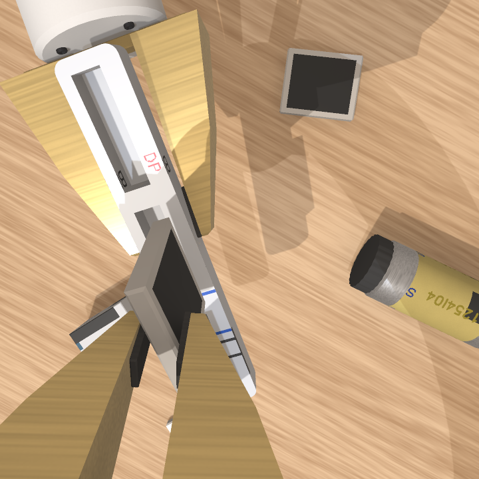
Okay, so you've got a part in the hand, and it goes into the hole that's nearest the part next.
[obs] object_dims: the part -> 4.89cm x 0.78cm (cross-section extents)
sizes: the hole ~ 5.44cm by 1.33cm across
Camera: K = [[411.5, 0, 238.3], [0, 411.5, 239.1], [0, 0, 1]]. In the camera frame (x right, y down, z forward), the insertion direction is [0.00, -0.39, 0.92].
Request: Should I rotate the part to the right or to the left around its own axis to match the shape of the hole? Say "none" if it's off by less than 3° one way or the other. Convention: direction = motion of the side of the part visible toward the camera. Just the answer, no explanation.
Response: none

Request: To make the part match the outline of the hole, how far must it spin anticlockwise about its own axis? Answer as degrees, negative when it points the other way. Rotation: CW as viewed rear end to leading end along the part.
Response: 1

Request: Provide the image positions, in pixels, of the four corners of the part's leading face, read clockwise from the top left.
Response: (156, 222), (167, 219), (202, 299), (192, 302)

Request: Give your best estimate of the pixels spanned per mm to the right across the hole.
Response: 2.0

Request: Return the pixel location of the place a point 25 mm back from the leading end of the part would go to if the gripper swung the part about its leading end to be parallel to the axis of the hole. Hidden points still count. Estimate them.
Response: (172, 289)

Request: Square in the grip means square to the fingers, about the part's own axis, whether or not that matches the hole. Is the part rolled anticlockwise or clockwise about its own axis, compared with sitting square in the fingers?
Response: Anticlockwise

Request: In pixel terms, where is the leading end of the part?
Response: (180, 262)

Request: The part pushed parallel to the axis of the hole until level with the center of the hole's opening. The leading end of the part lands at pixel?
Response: (183, 254)

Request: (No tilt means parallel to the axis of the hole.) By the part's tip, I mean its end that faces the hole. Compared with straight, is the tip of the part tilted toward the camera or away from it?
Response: The tip is tilted 3° toward the camera.

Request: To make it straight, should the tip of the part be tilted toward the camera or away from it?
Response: The tip should be tilted 3° away from the camera.

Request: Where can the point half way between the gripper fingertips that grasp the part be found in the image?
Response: (168, 323)

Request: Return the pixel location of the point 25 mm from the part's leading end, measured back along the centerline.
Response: (174, 292)

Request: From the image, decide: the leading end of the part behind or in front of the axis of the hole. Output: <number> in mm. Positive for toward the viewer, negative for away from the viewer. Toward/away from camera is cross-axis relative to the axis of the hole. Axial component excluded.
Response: 4

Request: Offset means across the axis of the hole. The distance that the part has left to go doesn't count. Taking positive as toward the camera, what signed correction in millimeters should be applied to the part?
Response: -4 mm

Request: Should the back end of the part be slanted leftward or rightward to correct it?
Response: It should be slanted leftward.

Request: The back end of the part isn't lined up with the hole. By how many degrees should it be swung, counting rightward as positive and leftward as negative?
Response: -2°
